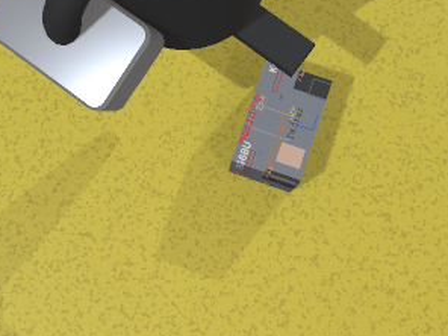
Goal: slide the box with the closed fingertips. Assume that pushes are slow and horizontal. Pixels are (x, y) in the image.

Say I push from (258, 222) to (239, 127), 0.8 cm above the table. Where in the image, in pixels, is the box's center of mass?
(278, 128)

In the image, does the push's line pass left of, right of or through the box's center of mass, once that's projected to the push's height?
Left of it

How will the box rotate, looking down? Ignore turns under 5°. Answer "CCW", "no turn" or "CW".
CW
